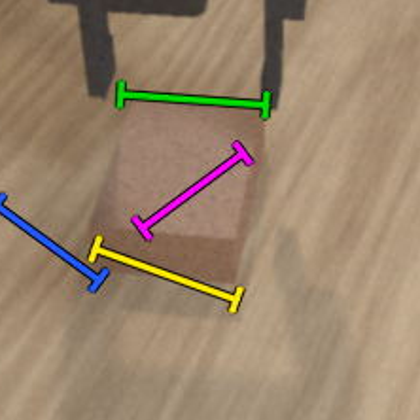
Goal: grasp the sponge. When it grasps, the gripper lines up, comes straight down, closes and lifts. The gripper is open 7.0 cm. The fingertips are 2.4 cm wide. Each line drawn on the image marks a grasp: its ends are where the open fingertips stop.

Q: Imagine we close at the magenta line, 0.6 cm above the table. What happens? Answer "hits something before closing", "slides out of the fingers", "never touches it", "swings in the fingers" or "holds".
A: hits something before closing
